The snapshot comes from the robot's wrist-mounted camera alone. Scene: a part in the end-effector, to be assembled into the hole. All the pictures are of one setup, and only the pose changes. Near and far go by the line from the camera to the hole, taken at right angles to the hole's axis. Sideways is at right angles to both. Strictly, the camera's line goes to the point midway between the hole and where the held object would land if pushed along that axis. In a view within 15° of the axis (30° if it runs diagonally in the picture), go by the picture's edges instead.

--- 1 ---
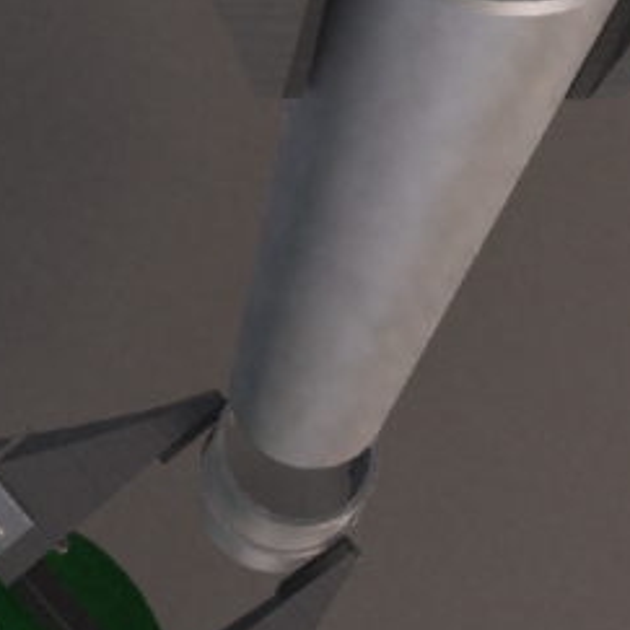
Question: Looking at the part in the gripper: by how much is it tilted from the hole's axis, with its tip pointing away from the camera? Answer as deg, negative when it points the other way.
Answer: -2.6
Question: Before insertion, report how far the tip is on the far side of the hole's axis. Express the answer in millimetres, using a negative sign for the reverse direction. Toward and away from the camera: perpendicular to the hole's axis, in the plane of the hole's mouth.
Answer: 1
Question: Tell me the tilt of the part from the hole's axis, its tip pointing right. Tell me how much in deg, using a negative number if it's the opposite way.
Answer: 1.9
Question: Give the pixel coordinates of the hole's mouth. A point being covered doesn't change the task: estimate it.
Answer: x=297, y=444
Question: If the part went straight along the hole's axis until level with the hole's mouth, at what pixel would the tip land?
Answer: x=288, y=431

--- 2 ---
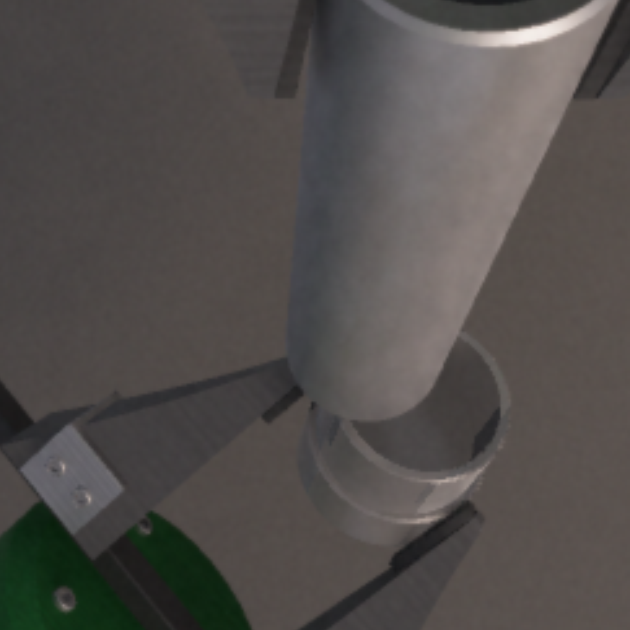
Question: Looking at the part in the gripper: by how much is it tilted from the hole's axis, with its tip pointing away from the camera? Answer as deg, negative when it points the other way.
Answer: 7.4
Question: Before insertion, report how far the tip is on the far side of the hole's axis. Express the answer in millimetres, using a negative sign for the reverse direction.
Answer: 1
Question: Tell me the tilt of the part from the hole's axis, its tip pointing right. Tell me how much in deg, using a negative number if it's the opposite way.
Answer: 2.3
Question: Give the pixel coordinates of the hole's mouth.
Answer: x=421, y=394
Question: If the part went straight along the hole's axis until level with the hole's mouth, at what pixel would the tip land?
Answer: x=358, y=355

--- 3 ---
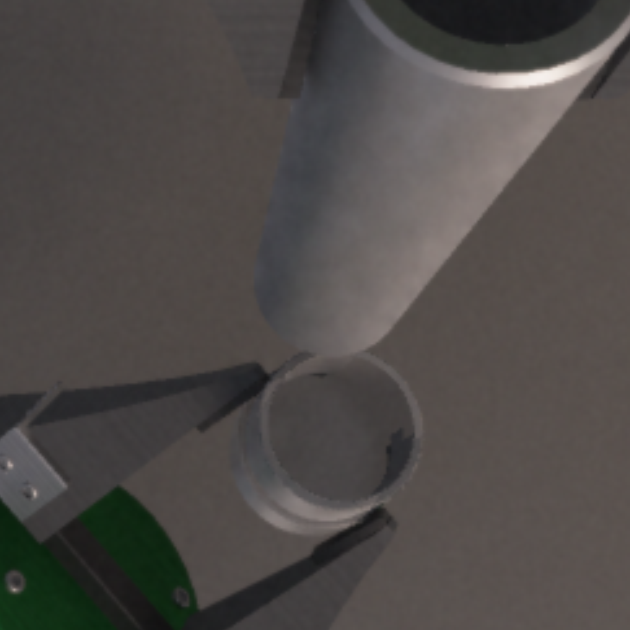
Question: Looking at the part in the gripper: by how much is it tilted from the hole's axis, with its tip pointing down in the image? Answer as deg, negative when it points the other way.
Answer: -1.9
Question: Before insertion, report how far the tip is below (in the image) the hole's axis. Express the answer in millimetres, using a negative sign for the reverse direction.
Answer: -22
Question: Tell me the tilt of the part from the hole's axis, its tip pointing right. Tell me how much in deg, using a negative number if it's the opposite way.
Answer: 4.1
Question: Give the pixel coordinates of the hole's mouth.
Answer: x=341, y=425
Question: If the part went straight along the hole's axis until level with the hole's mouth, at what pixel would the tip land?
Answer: x=310, y=308

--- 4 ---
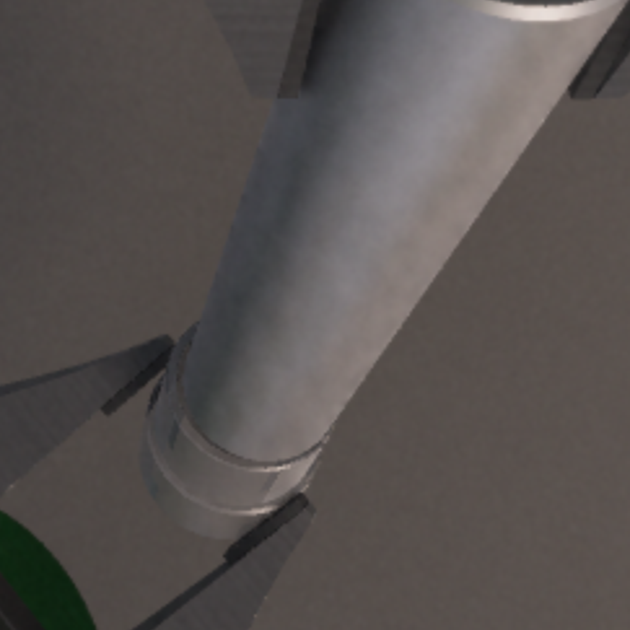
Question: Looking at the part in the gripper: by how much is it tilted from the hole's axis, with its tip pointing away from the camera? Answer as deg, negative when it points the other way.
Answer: 1.8
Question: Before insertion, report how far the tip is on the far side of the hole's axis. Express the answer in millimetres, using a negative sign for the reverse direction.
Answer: -2
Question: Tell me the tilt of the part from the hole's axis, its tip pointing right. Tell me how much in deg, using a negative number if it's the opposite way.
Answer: -0.7
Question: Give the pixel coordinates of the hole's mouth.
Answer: x=253, y=385
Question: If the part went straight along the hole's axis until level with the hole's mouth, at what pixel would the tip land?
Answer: x=256, y=395

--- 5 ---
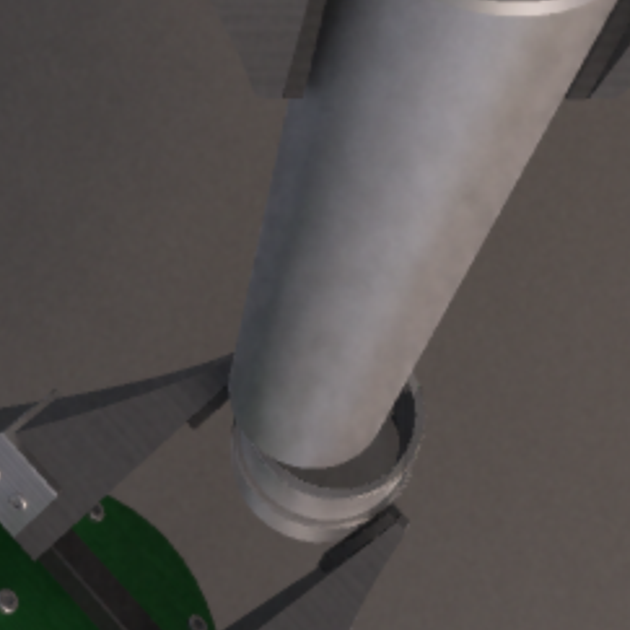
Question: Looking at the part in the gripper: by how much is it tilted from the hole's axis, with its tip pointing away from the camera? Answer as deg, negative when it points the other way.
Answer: -6.9
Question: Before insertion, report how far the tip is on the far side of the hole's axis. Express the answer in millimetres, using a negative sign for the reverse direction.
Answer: 1
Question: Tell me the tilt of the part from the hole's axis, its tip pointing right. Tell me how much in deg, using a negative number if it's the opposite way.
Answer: -1.2
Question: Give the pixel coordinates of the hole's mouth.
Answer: x=334, y=408
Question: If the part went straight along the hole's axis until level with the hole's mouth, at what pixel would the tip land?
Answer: x=306, y=394

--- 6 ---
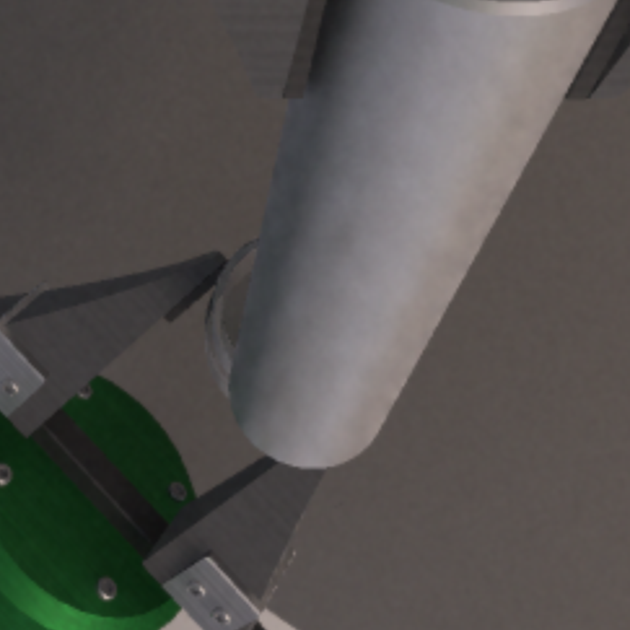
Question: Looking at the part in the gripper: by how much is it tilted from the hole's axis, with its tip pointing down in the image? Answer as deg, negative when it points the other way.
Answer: 13.4
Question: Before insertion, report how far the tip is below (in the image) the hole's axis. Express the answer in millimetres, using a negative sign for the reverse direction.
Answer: 18
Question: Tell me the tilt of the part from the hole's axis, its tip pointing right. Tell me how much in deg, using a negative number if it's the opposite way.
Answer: -4.1
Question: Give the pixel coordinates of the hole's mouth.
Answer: x=295, y=308
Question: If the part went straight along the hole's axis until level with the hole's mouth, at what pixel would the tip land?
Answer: x=301, y=402

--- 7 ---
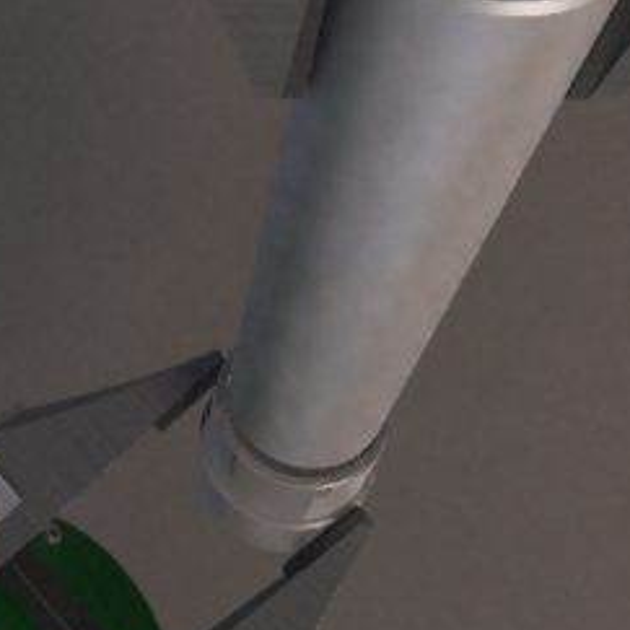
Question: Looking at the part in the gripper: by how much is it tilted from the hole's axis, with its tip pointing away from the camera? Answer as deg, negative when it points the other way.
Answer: 0.0
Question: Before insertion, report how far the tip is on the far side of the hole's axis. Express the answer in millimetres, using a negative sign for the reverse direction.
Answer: 0
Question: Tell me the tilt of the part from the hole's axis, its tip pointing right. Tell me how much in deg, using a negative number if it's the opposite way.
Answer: 0.0
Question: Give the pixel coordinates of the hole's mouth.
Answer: x=303, y=401
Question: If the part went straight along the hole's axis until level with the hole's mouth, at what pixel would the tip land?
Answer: x=303, y=401

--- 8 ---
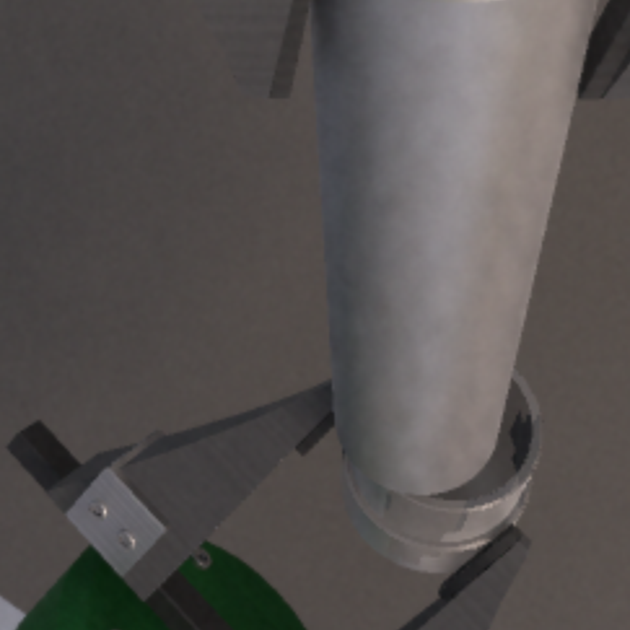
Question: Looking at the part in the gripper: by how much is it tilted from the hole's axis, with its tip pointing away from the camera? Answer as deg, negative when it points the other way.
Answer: -2.1
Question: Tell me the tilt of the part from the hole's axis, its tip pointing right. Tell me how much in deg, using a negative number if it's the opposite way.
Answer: 3.3
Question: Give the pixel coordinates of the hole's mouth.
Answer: x=447, y=420
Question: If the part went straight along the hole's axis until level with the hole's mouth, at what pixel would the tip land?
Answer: x=414, y=421
